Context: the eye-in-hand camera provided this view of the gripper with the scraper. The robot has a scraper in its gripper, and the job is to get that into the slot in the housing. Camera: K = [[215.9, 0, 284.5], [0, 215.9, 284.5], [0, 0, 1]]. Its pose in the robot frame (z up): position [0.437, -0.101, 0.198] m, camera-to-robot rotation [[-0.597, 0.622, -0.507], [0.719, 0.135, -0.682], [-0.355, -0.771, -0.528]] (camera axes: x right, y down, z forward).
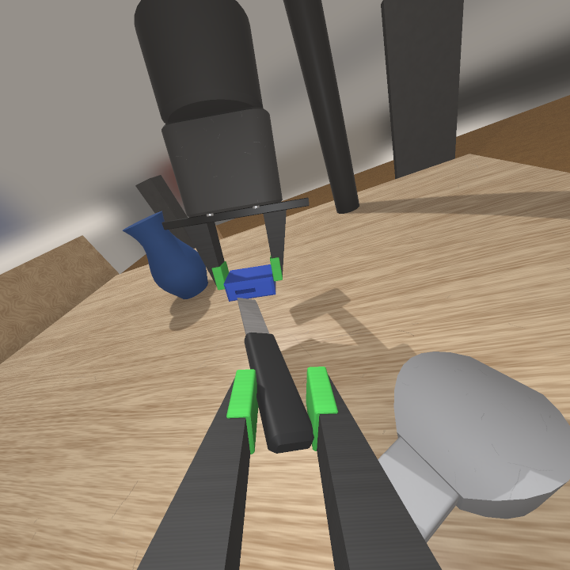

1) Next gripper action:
Swing the scraper's tail end 14° left and 7° to the far side, pivoting on its leading end. Roll it 26° counterclockwise, as seen from its tail end. Shift the scraper 2.3 mm left and 0.9 mm to the far side. Then slide it straight in.
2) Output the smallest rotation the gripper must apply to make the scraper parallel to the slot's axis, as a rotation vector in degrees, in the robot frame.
[4, -1, -15]
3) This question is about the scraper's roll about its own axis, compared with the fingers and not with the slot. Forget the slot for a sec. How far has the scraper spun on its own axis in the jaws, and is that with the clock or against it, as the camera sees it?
18 degrees with the clock
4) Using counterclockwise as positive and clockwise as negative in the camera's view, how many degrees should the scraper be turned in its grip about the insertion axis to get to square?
+18°
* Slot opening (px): (245, 291)
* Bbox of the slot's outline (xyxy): [234, 287, 255, 294]
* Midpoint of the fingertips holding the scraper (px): (281, 386)
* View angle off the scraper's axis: 28°
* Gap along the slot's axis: 12.9 mm
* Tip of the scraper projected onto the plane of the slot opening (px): (248, 290)
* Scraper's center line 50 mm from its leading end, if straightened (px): (235, 345)
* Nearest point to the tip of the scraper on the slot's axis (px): (243, 299)
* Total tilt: 15°
